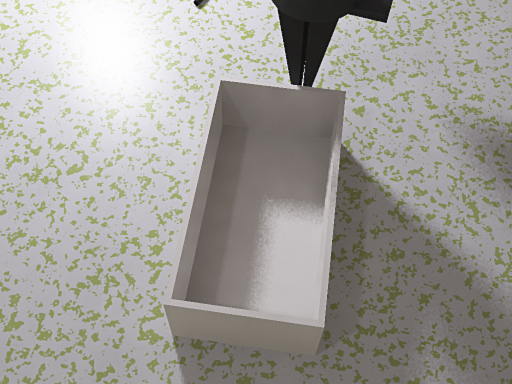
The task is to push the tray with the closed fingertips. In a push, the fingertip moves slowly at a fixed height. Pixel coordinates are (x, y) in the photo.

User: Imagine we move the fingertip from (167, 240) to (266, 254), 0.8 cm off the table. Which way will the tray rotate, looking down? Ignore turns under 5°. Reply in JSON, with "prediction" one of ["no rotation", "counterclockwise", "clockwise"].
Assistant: {"prediction": "counterclockwise"}
